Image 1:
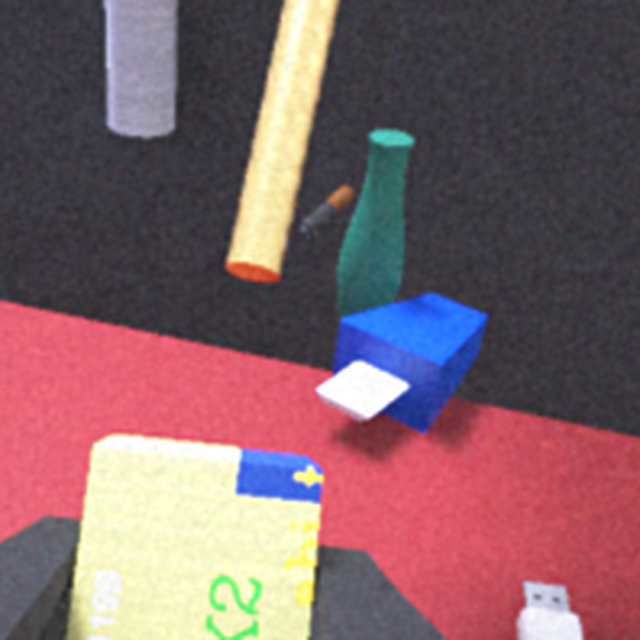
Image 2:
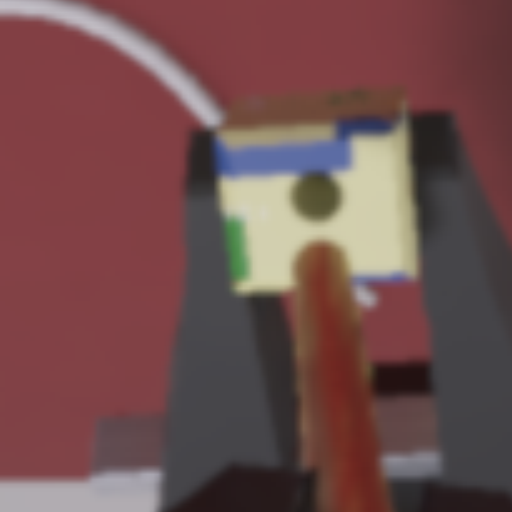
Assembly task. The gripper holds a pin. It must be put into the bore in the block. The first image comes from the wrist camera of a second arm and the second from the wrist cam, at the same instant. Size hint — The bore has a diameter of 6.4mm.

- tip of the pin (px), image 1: [252, 272]
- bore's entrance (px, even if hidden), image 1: [214, 463]
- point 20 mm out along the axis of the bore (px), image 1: [234, 289]
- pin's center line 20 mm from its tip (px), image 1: [289, 104]
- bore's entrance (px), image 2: [316, 197]
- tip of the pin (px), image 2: [321, 266]
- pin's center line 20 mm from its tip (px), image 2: [331, 351]
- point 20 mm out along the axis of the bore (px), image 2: [302, 249]
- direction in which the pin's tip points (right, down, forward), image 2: [-0.11, -0.42, 0.90]
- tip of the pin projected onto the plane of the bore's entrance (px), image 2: [333, 207]
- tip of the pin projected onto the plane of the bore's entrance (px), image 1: [231, 463]

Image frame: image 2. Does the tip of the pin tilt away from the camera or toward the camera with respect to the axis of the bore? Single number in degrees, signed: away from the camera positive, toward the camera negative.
-2

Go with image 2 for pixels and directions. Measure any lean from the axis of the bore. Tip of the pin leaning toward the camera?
Yes

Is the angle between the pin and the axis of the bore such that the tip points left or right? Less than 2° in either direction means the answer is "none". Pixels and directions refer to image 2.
left

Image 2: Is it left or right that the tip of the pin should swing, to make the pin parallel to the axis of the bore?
right

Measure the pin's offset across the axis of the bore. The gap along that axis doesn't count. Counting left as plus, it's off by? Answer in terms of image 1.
-2 mm

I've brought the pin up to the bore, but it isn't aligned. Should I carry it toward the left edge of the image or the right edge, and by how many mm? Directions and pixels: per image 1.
The left edge, 2 mm
